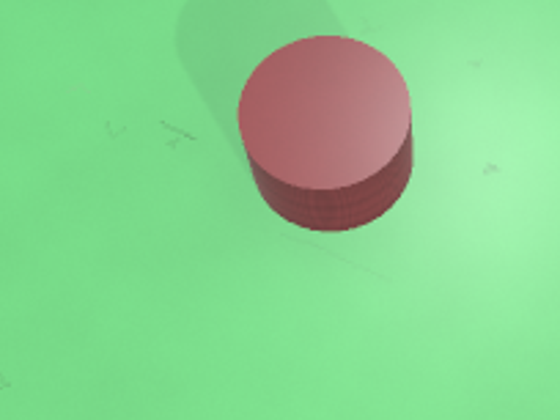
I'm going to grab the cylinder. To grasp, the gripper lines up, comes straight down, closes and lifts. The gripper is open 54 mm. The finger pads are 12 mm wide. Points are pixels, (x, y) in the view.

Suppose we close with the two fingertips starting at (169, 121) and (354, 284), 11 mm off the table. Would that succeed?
No
